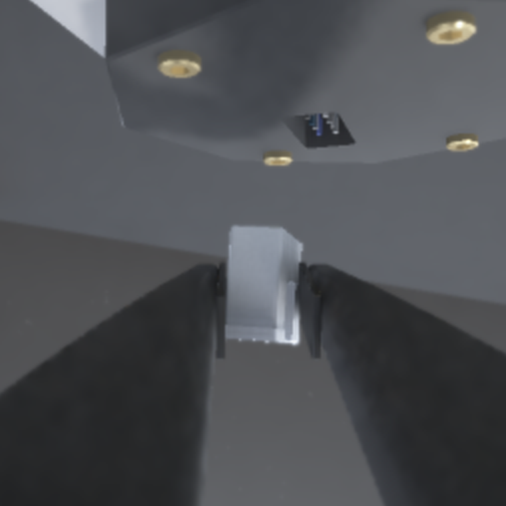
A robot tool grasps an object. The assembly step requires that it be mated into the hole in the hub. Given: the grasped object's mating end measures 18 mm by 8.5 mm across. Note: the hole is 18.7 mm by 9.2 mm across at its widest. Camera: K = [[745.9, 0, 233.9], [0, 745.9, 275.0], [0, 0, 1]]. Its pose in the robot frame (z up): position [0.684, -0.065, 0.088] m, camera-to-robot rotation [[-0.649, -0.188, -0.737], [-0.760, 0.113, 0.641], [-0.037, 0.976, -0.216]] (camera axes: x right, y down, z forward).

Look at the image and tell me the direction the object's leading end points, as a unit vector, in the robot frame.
[0.08, -0.11, -0.99]

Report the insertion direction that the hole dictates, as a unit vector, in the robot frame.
[0.11, -0.04, -0.99]

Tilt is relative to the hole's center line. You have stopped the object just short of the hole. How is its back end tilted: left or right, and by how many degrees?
Left, 4°

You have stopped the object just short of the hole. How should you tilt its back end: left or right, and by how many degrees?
Right, 4°

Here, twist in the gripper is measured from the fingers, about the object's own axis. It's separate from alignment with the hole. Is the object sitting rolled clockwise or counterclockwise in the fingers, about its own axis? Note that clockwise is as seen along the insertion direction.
Counterclockwise

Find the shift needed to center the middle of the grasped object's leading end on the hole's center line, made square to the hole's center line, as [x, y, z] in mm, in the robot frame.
[-3.8, -8.1, -0.1]

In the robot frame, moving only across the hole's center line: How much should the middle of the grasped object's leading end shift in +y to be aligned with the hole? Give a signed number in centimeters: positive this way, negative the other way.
-0.8

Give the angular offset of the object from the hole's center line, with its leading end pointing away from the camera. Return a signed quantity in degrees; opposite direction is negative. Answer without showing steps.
-1

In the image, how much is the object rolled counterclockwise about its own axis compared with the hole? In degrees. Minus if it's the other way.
-3

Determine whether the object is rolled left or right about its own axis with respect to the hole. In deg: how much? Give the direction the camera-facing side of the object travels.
Right, 3°

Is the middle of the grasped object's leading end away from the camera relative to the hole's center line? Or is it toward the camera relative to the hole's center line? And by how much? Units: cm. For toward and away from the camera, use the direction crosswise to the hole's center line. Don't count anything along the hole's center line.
Away, 0.2 cm

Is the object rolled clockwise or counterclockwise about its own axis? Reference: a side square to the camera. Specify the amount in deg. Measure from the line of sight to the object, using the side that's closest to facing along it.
Counterclockwise, 13°
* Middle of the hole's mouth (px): [320, 131]
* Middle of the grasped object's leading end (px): [268, 234]
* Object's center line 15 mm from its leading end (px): [262, 323]
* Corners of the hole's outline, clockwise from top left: [279, 117], [337, 111], [357, 144], [306, 148]
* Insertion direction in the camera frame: [0.00, -0.99, 0.11]
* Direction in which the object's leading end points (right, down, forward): [0.07, -0.99, 0.09]
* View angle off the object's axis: 82°
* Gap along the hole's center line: 1.7 cm
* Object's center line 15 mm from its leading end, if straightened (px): [268, 323]
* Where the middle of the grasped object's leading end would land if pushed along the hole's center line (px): [267, 135]
